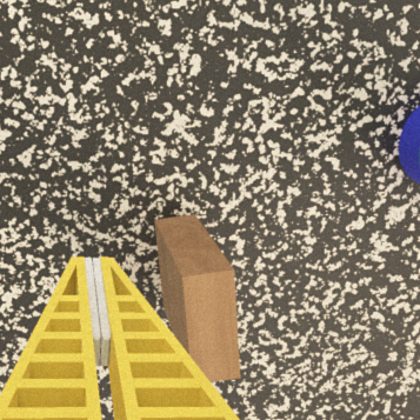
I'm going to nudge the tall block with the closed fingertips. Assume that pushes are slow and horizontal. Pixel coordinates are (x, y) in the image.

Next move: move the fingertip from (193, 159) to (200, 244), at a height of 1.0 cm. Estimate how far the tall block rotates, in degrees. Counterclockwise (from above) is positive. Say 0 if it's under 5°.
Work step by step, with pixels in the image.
In the image, it goes mostly down.
The center of mass is at (193, 291). Projected to the push's height, it's at (183, 271).
The push's line passes right of the center of mass.
Pushing down, right of the center of mass, turns it clockwise.
Answer: -10
